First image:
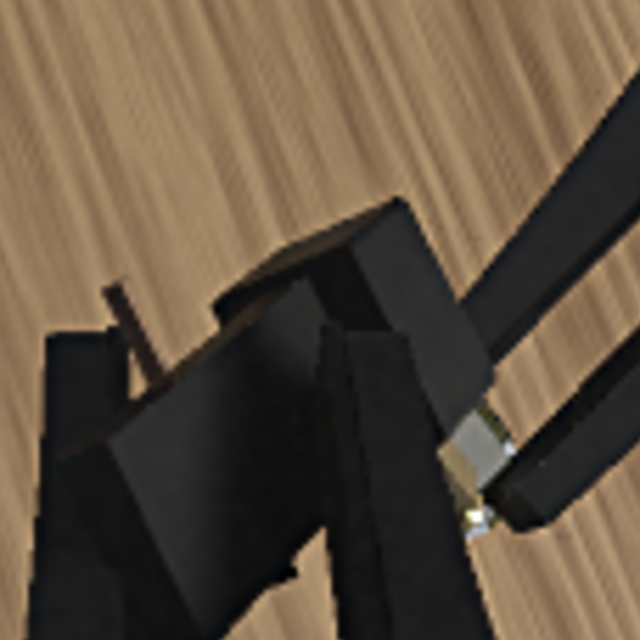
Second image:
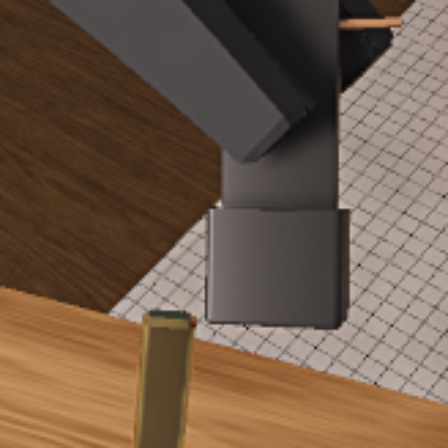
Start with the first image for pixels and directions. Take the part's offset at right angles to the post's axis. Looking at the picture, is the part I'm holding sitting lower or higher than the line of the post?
higher

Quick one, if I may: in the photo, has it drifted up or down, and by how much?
Up, 10.1 mm

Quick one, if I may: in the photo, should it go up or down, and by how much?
Down, 10.1 mm

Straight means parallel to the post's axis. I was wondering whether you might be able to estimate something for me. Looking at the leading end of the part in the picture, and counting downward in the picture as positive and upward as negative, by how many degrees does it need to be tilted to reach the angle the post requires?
+18°

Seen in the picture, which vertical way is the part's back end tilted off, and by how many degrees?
Down, 18°

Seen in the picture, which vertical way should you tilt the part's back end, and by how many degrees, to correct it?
Up, 18°

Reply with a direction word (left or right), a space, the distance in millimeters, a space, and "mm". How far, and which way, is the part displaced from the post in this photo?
left 2.5 mm

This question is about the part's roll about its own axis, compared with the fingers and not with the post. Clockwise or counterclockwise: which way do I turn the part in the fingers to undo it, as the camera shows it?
clockwise

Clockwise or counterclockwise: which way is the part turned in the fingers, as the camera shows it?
counterclockwise

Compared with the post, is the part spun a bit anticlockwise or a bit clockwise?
clockwise

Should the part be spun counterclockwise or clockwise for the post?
Counterclockwise

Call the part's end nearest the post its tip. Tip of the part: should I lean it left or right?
Left.

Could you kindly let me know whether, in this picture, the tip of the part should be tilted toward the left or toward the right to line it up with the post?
The tip should be tilted toward the left.
